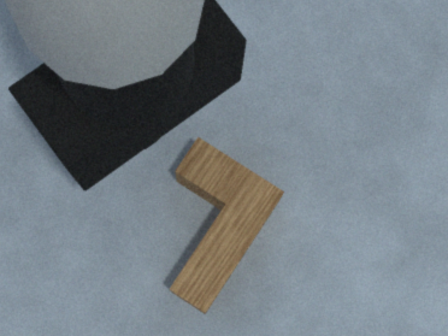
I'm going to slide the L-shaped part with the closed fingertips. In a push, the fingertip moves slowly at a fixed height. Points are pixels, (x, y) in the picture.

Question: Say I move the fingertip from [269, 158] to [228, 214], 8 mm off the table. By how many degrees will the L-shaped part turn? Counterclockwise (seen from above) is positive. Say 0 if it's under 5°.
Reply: 0
